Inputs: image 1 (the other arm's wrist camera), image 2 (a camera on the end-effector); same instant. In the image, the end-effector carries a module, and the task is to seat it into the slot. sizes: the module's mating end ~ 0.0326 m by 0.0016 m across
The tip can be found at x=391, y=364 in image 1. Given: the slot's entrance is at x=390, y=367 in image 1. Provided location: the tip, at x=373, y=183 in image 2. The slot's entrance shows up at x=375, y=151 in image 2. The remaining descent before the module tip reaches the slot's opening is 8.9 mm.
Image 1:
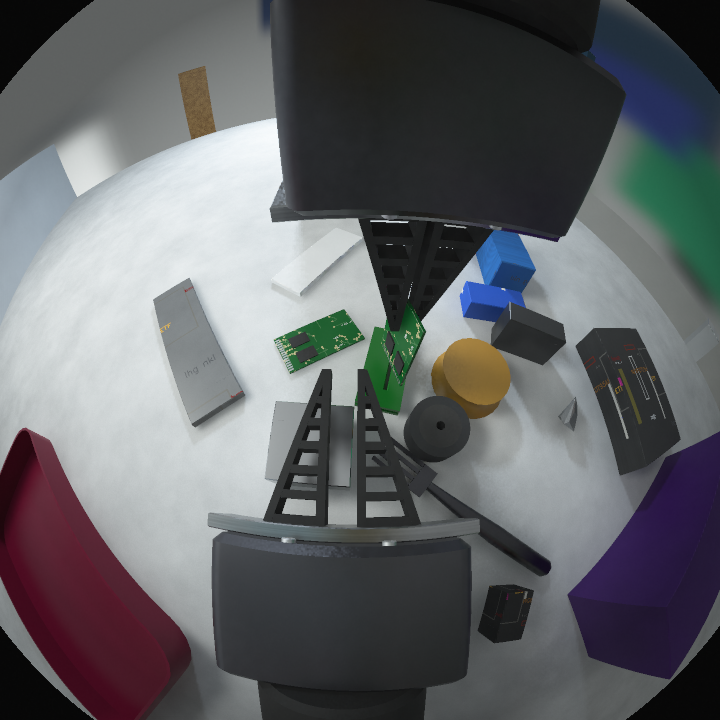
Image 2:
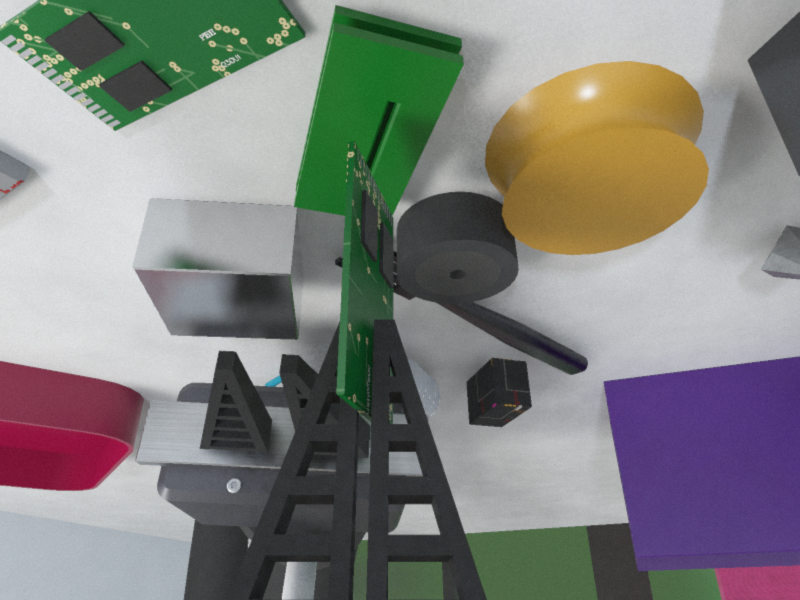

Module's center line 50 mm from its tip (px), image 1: x=405, y=318
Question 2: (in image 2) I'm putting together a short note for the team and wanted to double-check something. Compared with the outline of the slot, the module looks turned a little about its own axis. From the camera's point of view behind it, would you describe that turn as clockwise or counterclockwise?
Counterclockwise
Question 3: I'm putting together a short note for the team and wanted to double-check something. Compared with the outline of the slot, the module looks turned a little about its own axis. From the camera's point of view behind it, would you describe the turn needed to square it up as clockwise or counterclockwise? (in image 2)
Clockwise
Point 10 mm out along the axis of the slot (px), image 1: x=392, y=360
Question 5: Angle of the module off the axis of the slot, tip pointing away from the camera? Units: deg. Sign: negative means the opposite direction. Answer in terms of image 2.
-3
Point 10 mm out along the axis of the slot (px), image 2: x=375, y=180
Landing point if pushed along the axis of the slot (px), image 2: x=373, y=157
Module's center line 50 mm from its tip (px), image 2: x=369, y=366
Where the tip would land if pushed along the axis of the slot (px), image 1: x=389, y=370
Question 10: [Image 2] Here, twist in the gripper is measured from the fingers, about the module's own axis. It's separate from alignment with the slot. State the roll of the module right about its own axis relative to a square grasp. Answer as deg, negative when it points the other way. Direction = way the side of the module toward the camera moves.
-16
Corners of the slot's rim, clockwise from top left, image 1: x=392, y=347, x=395, y=348, x=387, y=389, x=384, y=388
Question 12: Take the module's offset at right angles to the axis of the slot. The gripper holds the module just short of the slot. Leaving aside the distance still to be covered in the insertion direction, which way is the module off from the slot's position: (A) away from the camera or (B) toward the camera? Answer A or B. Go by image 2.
A
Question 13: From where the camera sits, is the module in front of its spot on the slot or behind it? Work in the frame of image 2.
behind
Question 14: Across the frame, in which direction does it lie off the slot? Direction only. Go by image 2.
left
